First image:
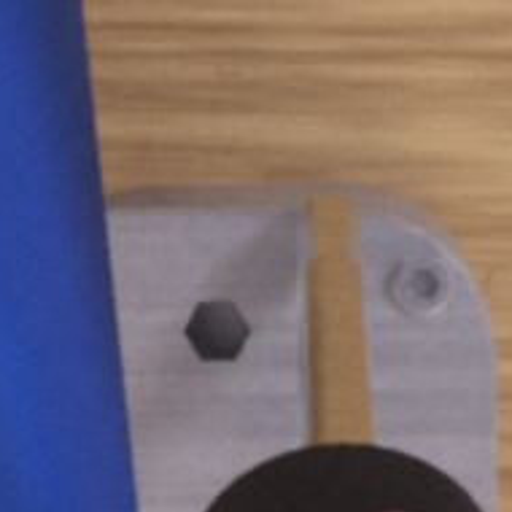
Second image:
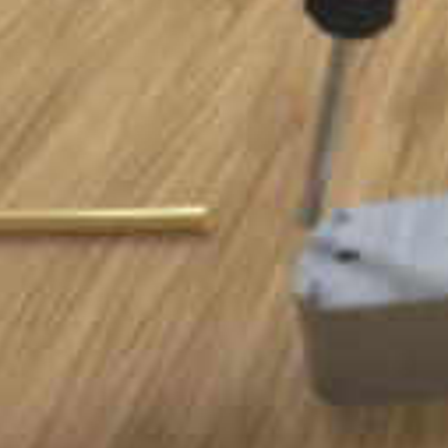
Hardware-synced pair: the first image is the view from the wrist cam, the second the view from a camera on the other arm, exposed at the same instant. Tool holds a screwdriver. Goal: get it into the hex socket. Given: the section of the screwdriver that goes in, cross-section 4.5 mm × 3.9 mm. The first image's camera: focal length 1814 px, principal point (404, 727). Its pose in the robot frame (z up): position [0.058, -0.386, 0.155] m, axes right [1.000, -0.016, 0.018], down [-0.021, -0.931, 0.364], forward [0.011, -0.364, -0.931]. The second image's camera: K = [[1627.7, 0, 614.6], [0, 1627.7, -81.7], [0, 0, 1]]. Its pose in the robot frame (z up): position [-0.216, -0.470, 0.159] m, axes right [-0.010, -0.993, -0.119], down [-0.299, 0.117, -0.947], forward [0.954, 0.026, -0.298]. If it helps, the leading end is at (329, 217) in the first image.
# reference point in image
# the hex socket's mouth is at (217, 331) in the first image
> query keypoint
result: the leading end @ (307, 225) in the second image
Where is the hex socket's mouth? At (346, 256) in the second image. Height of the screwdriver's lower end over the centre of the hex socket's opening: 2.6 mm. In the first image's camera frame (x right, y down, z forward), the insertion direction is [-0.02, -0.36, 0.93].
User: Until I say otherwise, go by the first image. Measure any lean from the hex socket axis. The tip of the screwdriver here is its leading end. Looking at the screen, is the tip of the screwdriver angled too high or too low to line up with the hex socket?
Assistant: Too high
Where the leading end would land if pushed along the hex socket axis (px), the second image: (309, 238)
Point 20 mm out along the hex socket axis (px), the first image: (192, 382)
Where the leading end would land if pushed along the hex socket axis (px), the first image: (330, 213)

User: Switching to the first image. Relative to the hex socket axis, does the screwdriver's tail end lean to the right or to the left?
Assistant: Right
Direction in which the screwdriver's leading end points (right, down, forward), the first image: [-0.05, -0.66, 0.75]

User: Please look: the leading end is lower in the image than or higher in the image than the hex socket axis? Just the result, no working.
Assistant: Higher
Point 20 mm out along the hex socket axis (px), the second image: (327, 155)
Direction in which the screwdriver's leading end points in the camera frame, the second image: [-0.22, 0.94, 0.26]
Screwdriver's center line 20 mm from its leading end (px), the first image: (335, 360)
